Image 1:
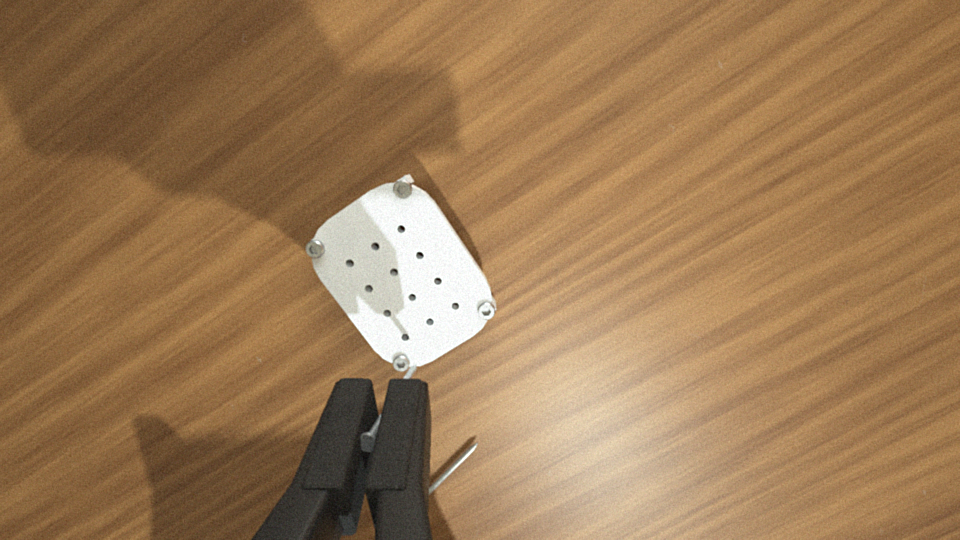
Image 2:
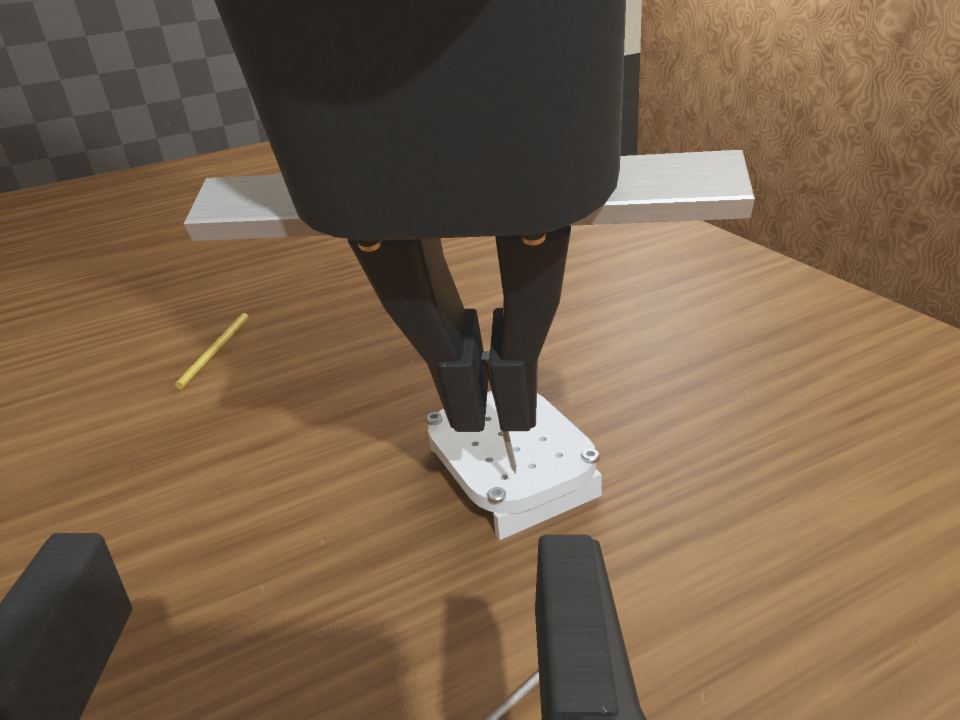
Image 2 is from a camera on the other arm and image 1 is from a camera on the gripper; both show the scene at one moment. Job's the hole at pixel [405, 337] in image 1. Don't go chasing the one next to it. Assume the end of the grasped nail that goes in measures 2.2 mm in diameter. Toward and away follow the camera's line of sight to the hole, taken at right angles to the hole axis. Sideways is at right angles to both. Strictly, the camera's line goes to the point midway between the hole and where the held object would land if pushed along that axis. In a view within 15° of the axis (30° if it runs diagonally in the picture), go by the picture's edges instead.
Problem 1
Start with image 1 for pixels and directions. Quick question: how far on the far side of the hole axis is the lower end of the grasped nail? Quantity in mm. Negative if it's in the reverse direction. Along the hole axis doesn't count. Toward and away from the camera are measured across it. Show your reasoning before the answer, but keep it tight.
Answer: Image 1: tip at (415, 364), hole at (405, 337)
Image 2: tip at (515, 473), hole at (504, 477)
Let g be the gap along the axis, d the offset away from image 1's camera, and s the offset to the right in image 1
s ≈ 6.8 mm
In image 1 it looks 7.0 mm out along the axis: 0.42 g + 0.91 d - 0.04 s = 7.0
In image 2 it looks 0.8 mm out along the axis: 0.76 g - 0.57 d - 0.31 s = 0.8
Solving: g = 7.3 mm, d = 4.6 mm
Answer: +4.6
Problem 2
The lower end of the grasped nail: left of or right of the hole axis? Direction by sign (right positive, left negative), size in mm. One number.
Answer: +6.8
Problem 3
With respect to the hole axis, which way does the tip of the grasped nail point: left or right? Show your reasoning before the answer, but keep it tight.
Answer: Tip at (415, 364)
30 mm back along its center line: (386, 411)
If it were straight, that would be at (400, 412)
The difference has a component of 13.4 px left
At about 3.6 px/mm, that's 13.4 / 3.6 = 3.7 mm
Its rear end leans asin(3.7 / 30) = 7° that way, so its tip points right
Answer: Right
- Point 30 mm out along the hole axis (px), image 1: (387, 378)
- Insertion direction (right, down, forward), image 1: [0.01, -0.25, 0.97]
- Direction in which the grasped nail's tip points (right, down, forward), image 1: [0.14, -0.24, 0.96]
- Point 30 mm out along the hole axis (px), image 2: (497, 403)
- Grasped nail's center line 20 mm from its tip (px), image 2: (503, 423)
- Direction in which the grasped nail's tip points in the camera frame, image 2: [0.21, 0.84, 0.49]
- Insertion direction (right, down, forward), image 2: [0.08, 0.85, 0.52]
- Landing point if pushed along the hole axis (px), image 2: (516, 491)
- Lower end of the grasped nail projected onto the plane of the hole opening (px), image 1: (418, 355)
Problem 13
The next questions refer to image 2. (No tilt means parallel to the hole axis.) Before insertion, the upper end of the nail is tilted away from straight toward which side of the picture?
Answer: Left
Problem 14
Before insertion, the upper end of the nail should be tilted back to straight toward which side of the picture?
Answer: Right
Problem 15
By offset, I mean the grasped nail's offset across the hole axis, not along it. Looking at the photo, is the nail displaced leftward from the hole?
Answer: No
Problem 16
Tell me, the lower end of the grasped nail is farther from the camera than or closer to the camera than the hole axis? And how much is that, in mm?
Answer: 7.3 mm closer
